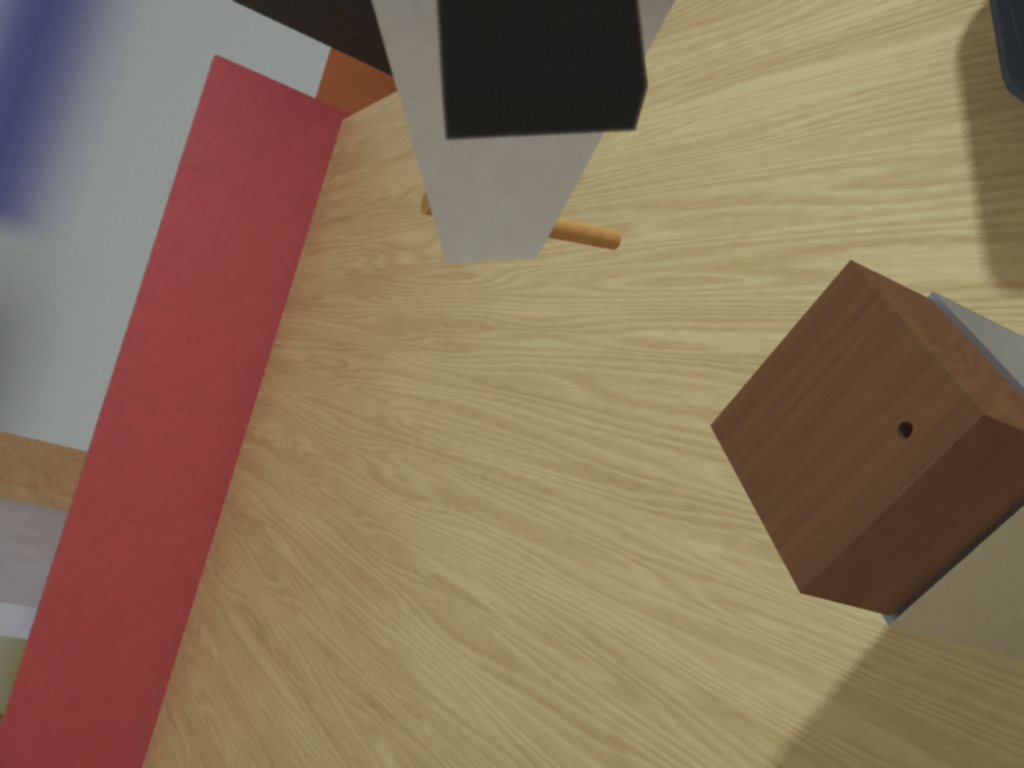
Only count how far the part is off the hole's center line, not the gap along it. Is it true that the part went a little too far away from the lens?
Yes
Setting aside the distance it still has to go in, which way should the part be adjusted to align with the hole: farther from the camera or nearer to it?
Nearer
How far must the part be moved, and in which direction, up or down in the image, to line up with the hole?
14 mm down
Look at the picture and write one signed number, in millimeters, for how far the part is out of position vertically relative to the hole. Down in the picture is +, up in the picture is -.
-14 mm
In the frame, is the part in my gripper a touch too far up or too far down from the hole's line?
up
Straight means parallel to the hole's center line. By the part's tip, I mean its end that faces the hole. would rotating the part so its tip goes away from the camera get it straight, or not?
no
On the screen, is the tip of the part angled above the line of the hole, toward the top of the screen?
Yes
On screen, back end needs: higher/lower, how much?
Higher, 10°
